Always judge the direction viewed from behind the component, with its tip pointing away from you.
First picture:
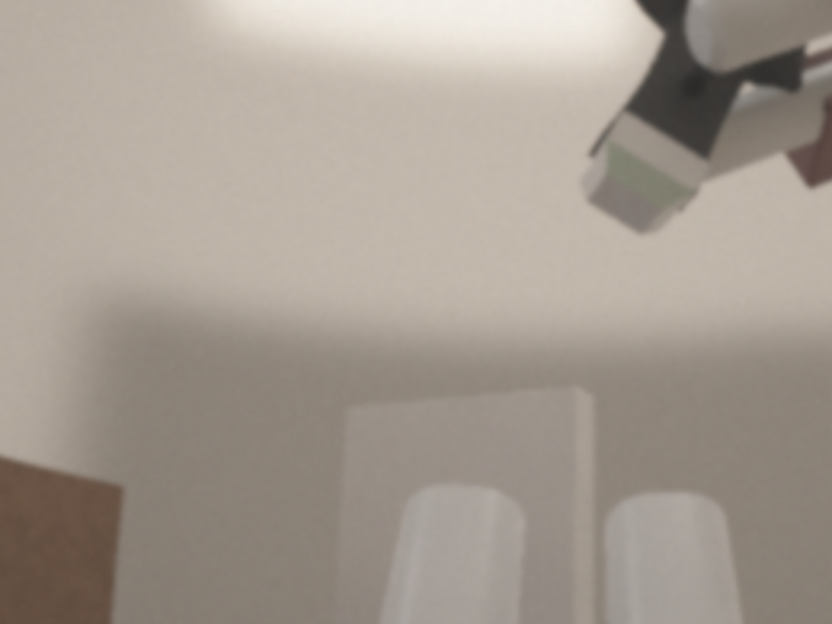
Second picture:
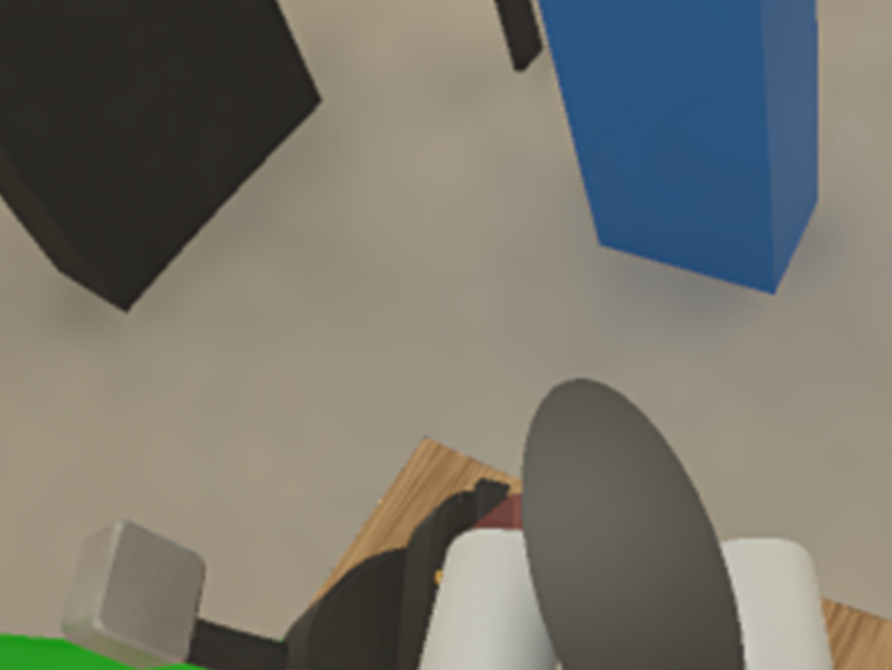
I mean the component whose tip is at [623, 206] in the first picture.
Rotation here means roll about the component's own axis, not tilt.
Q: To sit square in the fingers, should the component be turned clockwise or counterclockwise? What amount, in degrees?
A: Clockwise, 19.5°
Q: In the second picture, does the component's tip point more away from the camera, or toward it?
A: Away
